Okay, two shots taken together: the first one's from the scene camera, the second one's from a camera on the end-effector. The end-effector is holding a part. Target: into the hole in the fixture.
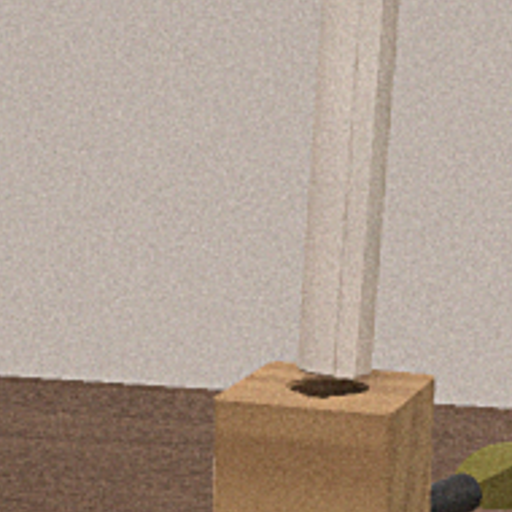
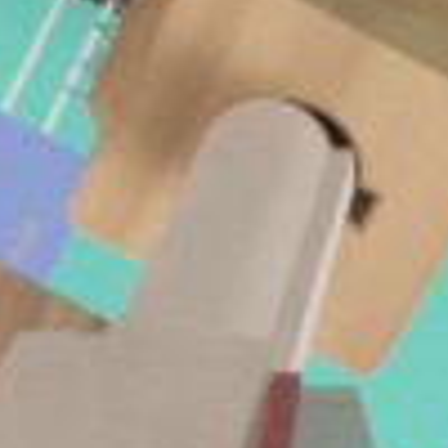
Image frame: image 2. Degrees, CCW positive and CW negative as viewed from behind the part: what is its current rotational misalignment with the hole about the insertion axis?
28°

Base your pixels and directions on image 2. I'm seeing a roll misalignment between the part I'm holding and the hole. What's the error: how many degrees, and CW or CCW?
28° CCW

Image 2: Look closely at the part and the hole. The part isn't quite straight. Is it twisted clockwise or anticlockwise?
anticlockwise

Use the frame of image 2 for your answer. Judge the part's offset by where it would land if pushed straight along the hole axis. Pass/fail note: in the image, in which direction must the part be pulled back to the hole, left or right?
Right

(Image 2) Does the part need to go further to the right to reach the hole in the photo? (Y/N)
Y

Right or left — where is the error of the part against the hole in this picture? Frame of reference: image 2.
Left

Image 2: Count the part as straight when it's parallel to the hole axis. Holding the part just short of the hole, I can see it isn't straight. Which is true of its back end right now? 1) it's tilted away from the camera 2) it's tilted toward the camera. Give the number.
2

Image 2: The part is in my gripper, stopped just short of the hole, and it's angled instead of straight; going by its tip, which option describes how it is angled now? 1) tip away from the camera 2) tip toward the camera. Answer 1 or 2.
1

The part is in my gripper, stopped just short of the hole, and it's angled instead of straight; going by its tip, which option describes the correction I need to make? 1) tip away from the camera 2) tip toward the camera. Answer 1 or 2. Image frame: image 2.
2

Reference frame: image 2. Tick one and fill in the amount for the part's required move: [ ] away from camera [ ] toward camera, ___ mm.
Away from camera, 0.6 mm

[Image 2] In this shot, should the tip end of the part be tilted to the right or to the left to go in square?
It should be tilted to the left.

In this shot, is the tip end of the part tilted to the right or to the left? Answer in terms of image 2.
It's tilted to the right.
